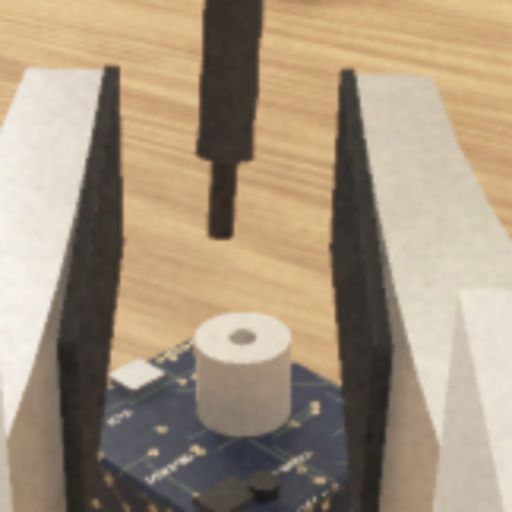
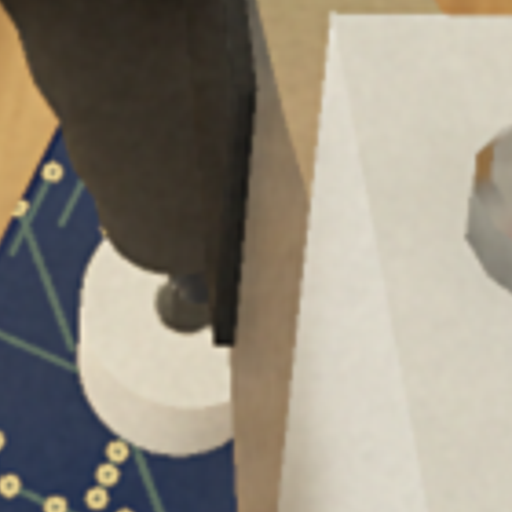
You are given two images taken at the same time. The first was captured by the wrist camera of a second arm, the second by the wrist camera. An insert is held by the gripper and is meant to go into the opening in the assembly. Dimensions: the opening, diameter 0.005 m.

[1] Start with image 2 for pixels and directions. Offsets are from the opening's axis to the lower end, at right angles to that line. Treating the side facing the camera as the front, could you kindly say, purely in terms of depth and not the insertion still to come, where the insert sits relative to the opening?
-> In front of it
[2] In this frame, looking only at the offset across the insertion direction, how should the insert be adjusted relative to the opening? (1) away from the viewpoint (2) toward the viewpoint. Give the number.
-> 1
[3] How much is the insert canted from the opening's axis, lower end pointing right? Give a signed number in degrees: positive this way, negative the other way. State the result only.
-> 11
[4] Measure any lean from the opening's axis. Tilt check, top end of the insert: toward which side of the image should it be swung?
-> Right
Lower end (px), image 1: (220, 236)
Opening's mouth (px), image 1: (242, 337)
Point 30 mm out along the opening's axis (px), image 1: (240, 185)
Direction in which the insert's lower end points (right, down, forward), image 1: [-0.06, 0.95, 0.30]
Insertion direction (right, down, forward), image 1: [0.02, 0.89, 0.46]
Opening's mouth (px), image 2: (186, 303)
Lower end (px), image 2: (202, 273)
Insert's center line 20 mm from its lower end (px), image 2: (164, 168)
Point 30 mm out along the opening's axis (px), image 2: (215, 165)
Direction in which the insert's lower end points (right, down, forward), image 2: [0.18, 0.48, 0.86]
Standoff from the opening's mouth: 19.4 mm
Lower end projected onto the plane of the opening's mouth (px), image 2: (184, 351)
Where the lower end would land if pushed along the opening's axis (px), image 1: (222, 332)
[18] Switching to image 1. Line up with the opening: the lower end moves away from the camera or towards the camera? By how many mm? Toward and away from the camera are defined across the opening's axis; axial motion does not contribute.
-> 1.7 mm towards
